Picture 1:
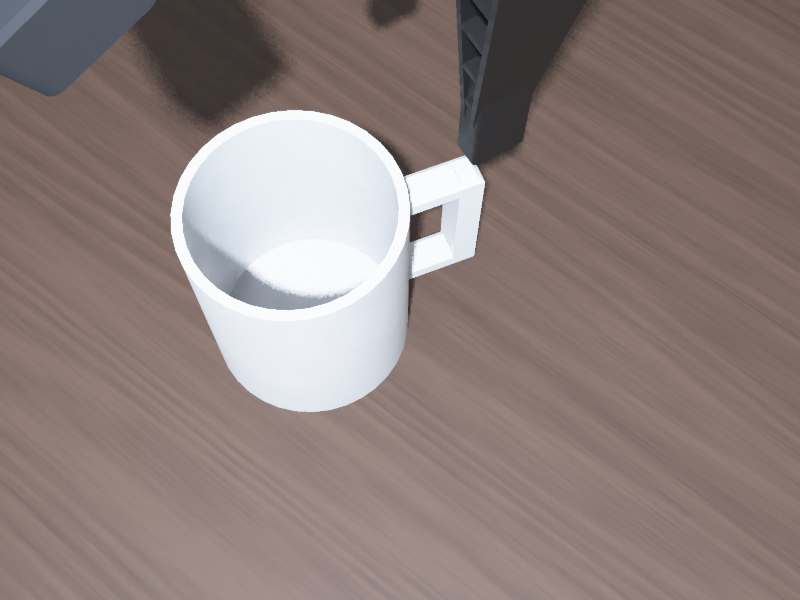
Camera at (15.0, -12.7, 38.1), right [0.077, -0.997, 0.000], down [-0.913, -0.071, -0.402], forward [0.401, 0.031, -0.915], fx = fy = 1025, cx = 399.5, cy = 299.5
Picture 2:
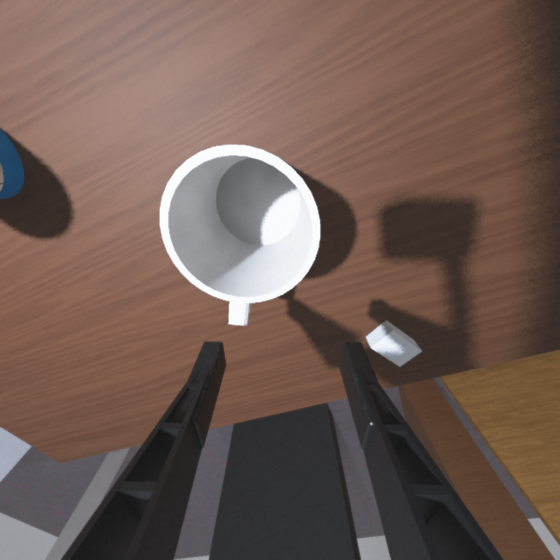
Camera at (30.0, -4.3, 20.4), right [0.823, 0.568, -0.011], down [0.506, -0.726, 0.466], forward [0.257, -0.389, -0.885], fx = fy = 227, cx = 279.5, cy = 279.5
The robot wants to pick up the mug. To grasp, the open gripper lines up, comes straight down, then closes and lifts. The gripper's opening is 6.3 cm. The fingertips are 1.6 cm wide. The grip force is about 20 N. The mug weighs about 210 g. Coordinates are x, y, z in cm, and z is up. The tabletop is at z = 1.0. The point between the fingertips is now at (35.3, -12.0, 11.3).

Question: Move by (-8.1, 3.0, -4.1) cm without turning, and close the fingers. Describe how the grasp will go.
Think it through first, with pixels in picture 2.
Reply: Open fingertips: (139, 206) and (251, 206)
Their height above the table: 6.2 cm
Way in: clear.
The fingers overlap it by 2.7 cm from their tips.
Width at the pads: 0.7 cm
Once gripped, the pads press on it head-on.
Weight: about 210 g
Center of mass: (252, 223), 3.6 cm horizontally from the middle of where it's gripped
The pads can hold that.
Answer: It's held firmly, and lifts cleanly.

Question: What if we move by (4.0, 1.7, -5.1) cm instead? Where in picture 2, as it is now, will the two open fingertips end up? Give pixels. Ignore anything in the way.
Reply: (297, 311) and (380, 312)

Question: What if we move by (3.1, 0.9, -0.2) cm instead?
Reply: (281, 364) and (391, 365)

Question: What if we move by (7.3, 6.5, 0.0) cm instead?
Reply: (408, 338) and (531, 338)

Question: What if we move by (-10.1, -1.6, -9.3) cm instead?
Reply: (132, 228) and (208, 228)

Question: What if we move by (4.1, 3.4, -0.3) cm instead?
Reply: (322, 344) and (437, 344)

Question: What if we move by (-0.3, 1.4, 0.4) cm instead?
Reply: (230, 340) and (354, 341)

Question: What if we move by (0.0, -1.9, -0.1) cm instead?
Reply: (209, 372) and (318, 372)

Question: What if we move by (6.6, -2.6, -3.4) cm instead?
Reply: (291, 376) and (370, 376)
